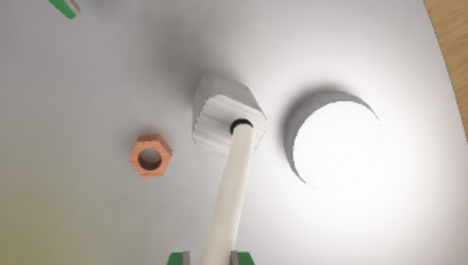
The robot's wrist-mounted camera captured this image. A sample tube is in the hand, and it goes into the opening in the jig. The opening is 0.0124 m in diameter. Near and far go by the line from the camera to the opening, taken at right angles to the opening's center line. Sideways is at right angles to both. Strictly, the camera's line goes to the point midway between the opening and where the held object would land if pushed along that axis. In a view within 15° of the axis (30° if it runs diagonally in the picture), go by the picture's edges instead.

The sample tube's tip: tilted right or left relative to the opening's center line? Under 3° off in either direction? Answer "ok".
right
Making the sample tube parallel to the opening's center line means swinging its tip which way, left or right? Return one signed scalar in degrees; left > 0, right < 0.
18
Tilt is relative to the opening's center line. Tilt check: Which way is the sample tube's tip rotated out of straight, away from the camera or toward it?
The tip is rotated 12° toward the camera.
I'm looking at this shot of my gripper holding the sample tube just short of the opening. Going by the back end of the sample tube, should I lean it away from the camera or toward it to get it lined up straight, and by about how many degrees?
Toward the camera, 12°
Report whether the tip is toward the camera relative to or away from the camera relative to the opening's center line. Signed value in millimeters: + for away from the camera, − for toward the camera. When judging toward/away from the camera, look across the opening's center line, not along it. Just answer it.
0.7
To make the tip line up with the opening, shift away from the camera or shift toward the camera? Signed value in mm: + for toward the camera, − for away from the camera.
0.7
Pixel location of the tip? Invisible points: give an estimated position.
(244, 132)
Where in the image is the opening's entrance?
(241, 129)
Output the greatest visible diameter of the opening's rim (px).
24 px
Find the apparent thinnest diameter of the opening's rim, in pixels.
22 px
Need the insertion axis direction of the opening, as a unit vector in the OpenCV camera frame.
[0.00, -0.25, 0.97]
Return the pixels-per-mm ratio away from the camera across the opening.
1.8
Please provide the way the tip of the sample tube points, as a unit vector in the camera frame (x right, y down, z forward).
[0.22, -0.52, 0.83]
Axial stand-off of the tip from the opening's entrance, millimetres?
3.2 mm
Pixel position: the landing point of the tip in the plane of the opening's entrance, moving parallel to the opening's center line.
(243, 130)
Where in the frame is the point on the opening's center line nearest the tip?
(242, 131)
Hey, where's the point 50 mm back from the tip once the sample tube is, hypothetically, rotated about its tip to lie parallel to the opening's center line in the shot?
(258, 171)
